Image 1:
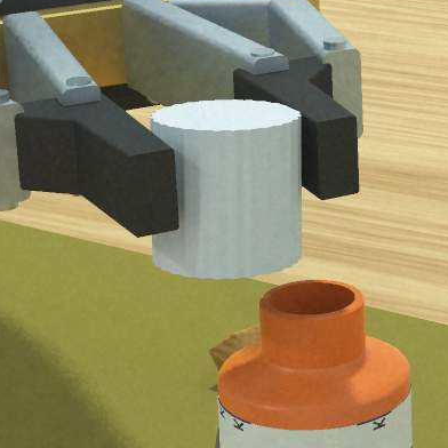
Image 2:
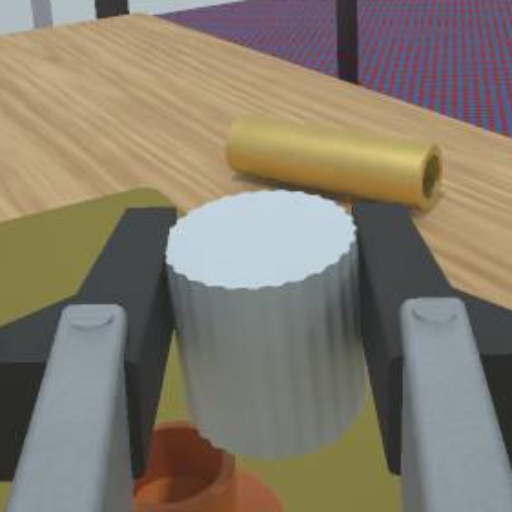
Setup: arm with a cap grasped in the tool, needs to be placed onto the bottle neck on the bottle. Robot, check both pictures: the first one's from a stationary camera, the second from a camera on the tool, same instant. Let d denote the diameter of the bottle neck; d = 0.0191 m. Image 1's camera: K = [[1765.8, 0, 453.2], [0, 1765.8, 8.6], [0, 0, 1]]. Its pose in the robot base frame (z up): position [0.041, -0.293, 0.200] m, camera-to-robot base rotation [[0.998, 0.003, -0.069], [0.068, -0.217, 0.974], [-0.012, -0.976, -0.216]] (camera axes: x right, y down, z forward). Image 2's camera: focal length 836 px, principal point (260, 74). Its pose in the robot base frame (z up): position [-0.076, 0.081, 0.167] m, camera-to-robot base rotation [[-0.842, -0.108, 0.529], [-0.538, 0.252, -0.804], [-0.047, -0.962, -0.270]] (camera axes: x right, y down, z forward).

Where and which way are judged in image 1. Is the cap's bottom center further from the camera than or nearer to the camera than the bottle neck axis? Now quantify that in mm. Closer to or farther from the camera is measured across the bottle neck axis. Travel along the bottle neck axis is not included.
6 mm nearer
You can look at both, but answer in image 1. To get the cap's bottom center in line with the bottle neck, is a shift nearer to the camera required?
no
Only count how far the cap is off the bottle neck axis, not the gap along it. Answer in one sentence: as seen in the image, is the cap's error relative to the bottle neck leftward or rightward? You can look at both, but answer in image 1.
Its error is leftward.
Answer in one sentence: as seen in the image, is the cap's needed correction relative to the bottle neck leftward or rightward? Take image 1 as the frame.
Its needed correction is rightward.
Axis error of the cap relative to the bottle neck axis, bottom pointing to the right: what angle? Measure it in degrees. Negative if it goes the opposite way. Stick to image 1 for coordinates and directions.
-2
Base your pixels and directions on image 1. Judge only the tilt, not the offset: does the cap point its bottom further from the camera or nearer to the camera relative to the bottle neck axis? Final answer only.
nearer
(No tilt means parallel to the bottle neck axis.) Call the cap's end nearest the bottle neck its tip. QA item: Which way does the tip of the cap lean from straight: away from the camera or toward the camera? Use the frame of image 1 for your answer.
The tip leans 4° toward the camera.
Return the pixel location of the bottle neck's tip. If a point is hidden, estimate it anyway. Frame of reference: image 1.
(311, 298)
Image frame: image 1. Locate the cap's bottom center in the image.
(227, 257)
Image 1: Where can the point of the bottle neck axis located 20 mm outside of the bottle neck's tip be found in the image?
(308, 192)
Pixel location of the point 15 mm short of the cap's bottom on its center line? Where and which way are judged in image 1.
(226, 173)
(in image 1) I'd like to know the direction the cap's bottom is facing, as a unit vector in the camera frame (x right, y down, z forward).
[-0.01, 0.99, 0.15]
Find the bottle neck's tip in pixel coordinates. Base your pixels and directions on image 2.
(170, 463)
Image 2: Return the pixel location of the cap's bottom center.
(276, 391)
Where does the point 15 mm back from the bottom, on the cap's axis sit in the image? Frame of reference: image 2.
(266, 301)
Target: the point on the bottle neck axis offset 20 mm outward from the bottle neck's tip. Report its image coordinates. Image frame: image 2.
(159, 343)
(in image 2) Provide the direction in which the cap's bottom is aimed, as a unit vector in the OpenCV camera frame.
[0.10, 0.94, 0.32]
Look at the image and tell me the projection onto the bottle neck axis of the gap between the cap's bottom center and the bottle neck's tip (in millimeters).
11
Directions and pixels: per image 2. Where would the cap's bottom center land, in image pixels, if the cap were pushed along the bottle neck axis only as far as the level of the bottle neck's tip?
(279, 456)
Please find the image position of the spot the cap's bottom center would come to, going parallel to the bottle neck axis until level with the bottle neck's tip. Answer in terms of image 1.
(229, 316)
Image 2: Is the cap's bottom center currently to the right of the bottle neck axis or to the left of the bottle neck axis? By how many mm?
16 mm right
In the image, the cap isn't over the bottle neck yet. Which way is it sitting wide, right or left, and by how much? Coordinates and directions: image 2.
Right, 16 mm
